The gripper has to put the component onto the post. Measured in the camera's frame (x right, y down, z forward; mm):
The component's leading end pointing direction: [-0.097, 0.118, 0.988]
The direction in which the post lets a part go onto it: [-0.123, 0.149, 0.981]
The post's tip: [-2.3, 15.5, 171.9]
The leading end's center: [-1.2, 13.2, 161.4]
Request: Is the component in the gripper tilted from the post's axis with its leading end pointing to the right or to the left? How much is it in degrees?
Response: right, 1.5°
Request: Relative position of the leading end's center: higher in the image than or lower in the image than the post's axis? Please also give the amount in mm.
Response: higher, 0.7 mm
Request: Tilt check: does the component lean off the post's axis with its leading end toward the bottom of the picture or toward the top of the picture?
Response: up
